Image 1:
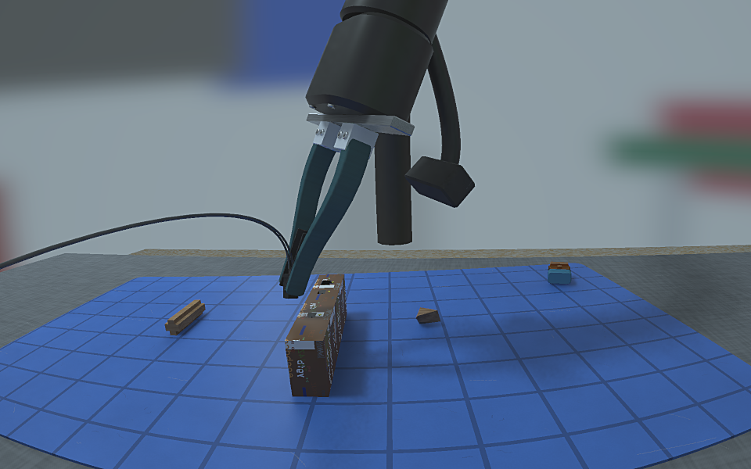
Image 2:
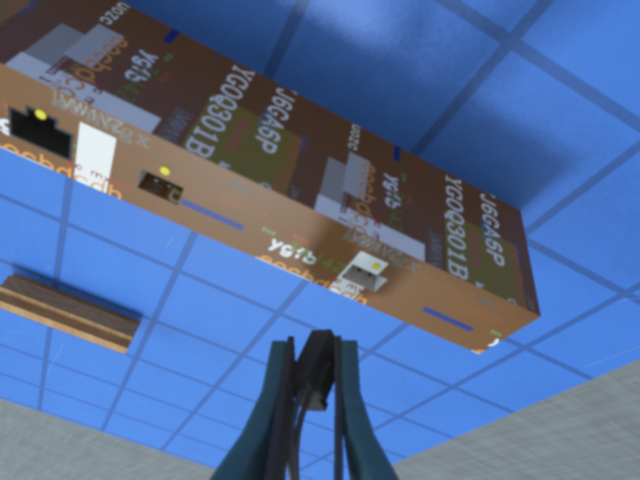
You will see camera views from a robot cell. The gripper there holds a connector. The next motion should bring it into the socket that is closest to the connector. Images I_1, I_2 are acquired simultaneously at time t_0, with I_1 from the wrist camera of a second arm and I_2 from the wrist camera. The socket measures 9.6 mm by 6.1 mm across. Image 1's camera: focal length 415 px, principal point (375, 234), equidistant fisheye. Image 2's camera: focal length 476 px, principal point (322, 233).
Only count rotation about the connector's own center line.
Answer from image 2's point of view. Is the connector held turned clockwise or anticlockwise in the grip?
Anticlockwise

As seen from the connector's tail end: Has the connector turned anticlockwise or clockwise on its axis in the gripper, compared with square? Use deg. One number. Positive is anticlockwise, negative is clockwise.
22

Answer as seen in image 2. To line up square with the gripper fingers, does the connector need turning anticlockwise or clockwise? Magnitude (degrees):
22° clockwise
